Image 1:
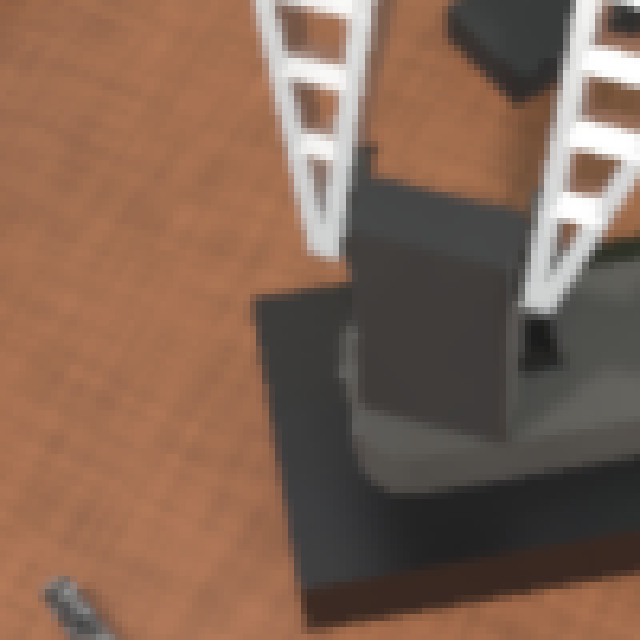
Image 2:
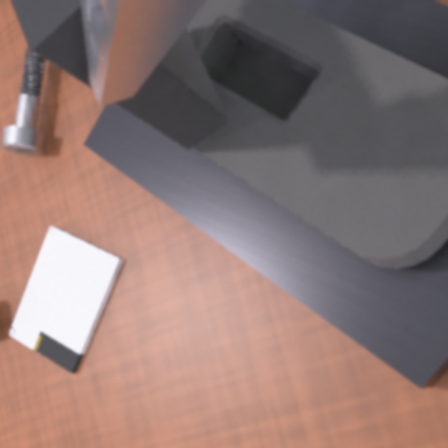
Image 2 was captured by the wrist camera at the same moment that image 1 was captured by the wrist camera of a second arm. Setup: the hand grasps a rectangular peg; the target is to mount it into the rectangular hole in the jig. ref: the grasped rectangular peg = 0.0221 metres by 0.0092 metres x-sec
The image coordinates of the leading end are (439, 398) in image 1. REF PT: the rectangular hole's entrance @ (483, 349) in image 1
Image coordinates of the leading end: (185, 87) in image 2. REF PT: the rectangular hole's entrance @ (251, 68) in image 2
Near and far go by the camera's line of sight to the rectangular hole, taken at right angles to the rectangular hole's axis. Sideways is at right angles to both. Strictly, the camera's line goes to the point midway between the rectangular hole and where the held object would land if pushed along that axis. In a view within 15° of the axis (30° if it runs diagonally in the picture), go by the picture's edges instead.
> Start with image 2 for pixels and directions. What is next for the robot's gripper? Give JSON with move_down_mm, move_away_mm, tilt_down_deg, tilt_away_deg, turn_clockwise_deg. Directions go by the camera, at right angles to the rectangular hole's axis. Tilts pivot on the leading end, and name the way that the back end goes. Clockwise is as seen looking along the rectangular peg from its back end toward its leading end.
{"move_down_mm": -9.7, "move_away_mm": -6.8, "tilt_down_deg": 0, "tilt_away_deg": 0, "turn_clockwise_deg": -28}

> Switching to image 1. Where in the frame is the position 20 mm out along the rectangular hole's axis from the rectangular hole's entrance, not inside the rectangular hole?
(484, 276)

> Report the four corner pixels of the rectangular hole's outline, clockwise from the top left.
(405, 335), (549, 312), (562, 363), (416, 388)

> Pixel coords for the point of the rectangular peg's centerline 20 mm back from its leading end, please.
(437, 327)

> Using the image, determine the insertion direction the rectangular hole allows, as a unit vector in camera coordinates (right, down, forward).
[0.02, 0.54, 0.84]

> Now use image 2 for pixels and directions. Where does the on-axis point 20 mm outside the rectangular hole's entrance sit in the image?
(204, 18)

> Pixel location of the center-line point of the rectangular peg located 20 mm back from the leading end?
(130, 43)

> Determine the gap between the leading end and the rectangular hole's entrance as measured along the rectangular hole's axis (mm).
2.1

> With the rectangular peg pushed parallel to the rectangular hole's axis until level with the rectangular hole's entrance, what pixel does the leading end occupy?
(190, 91)

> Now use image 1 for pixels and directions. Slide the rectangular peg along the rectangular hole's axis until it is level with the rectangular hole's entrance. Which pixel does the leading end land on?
(439, 406)
